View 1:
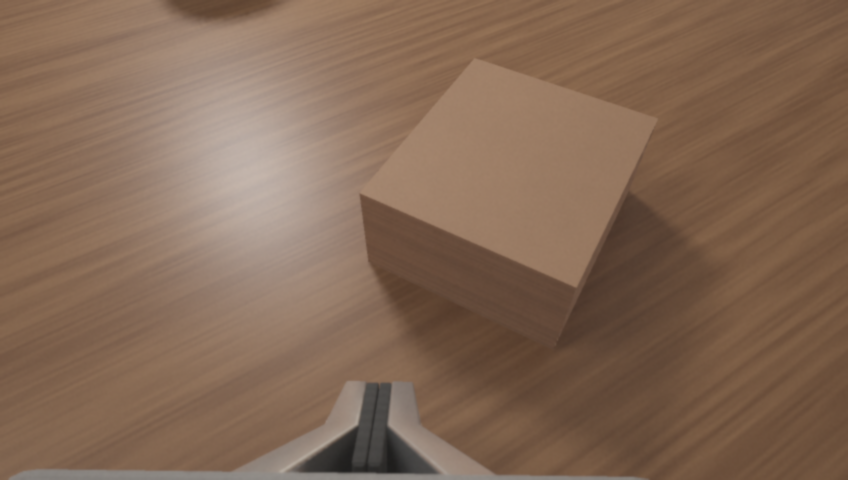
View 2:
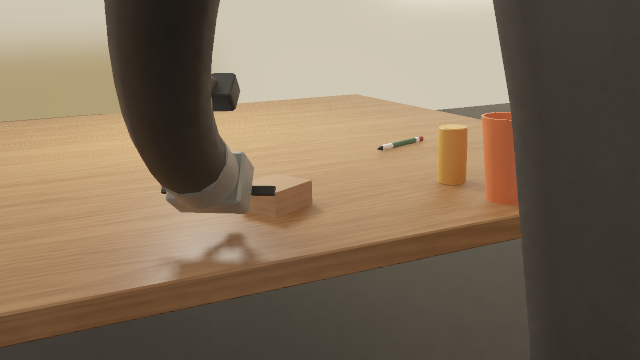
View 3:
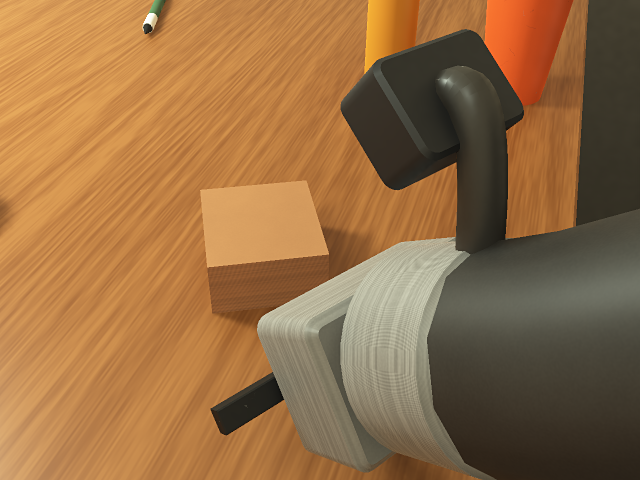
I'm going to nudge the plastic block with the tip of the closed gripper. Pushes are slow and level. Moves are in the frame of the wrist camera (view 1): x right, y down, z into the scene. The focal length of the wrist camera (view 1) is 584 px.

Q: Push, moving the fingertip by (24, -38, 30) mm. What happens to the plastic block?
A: It slides along with almost no turn.

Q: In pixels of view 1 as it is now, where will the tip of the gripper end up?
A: (480, 229)

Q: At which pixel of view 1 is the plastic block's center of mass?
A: (510, 191)
